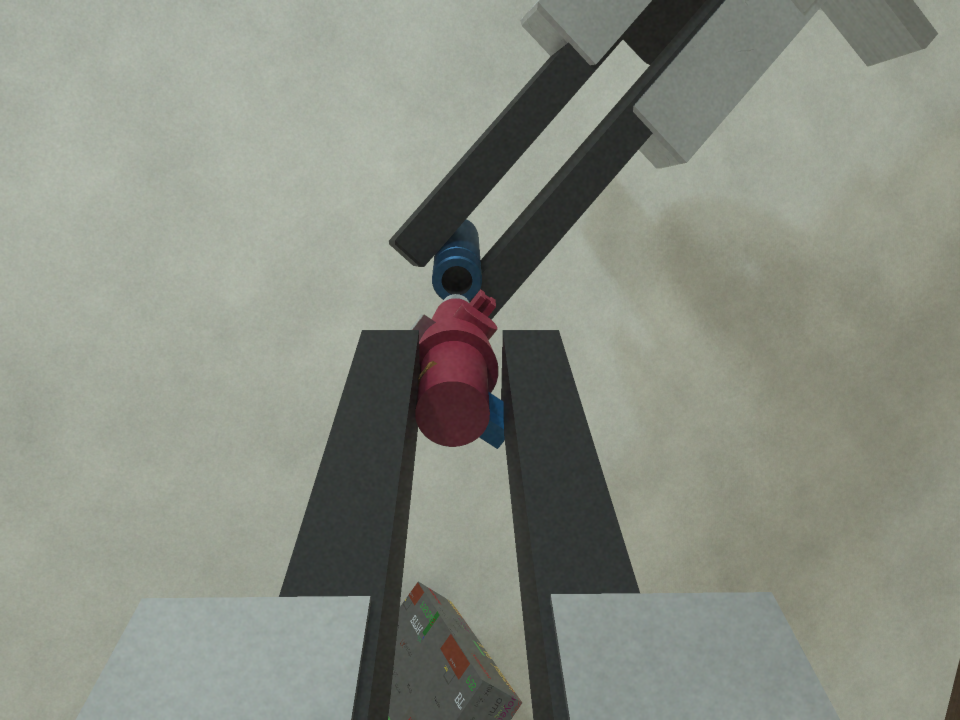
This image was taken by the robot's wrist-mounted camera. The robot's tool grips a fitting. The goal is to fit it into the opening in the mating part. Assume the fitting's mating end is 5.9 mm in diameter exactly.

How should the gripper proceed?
It's lined up and straight, so guide it straight in.
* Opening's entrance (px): (456, 280)
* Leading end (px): (455, 307)
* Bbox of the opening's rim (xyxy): [441, 266, 472, 295]
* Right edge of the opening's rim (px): (472, 281)
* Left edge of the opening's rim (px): (441, 280)
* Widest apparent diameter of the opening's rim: 31 px
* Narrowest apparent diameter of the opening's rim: 29 px
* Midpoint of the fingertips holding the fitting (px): (460, 365)
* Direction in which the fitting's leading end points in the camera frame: [-0.02, -0.41, 0.91]
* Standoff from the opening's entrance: 16.8 mm
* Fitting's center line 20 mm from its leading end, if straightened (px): (455, 348)
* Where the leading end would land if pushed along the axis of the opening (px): (456, 280)
